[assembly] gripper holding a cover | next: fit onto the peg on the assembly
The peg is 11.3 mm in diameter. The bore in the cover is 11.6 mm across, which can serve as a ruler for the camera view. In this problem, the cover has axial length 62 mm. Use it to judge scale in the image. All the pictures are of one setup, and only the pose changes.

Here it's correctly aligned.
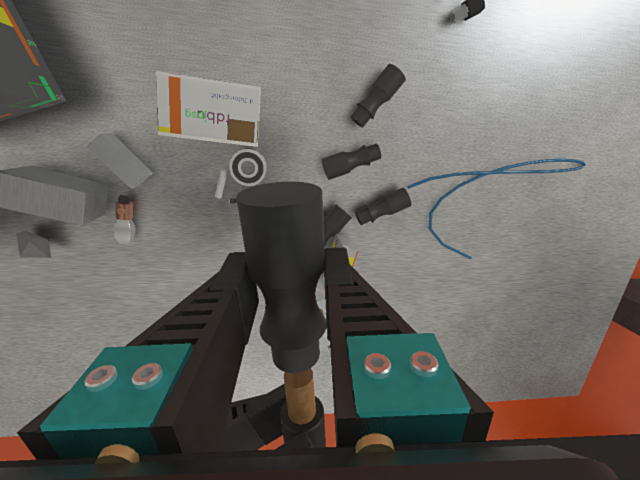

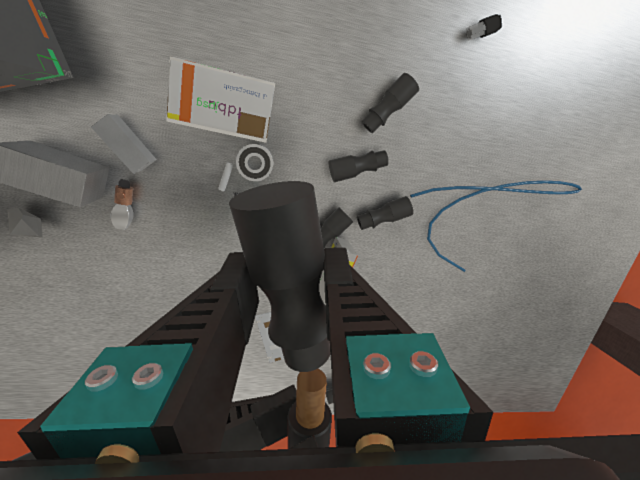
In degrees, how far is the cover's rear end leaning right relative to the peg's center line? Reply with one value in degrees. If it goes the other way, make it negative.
-11
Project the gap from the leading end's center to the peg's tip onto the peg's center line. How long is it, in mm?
11 mm

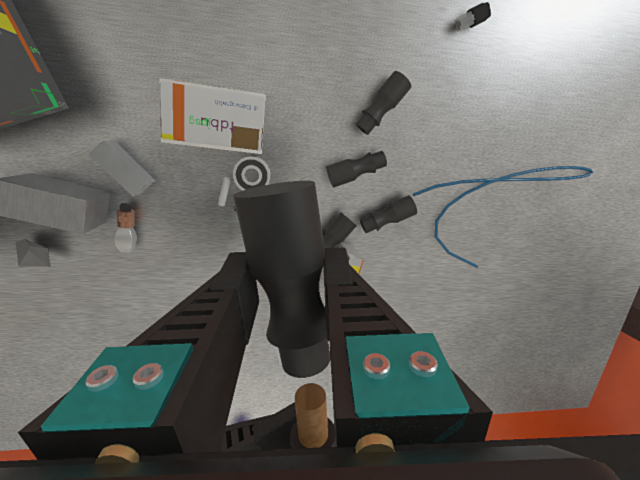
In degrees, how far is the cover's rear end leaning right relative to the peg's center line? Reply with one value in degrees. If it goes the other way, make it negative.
-5
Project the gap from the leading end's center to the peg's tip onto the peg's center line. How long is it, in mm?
12 mm

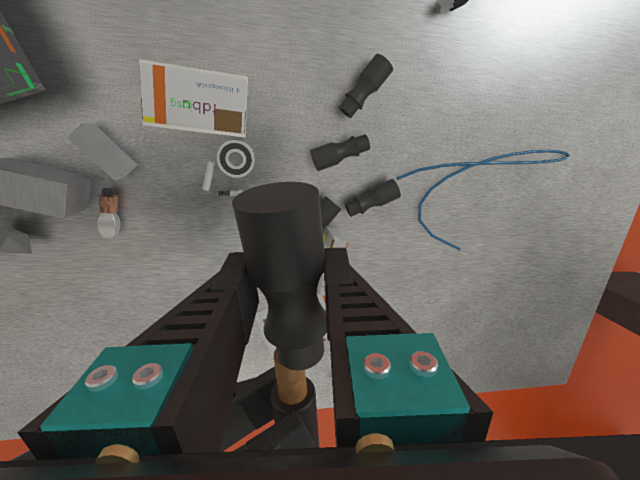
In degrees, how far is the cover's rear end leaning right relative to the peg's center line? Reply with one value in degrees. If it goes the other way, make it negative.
-3
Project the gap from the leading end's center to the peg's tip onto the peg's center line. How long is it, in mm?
1 mm

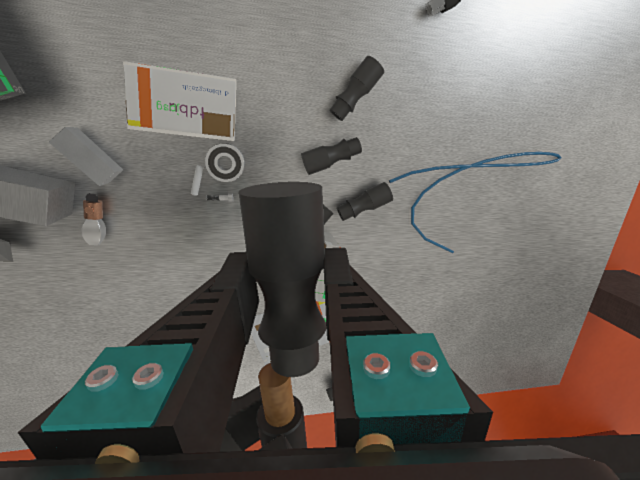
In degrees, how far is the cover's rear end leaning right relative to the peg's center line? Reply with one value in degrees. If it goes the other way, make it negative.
1
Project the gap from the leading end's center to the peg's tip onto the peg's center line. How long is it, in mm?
3 mm

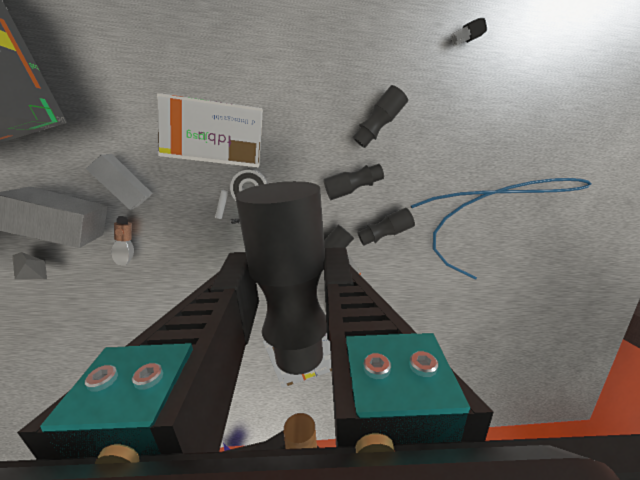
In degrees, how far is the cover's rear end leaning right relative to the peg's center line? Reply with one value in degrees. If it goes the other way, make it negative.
-2
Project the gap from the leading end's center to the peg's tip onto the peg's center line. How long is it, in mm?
20 mm

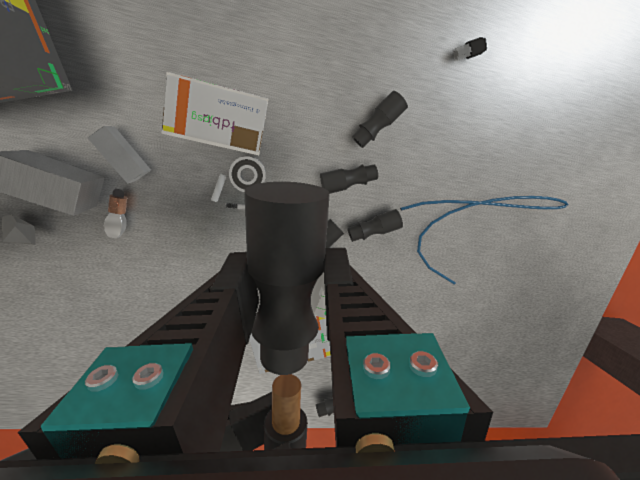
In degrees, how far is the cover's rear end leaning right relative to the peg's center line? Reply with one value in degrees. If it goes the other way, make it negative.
0
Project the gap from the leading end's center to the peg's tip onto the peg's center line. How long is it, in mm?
16 mm
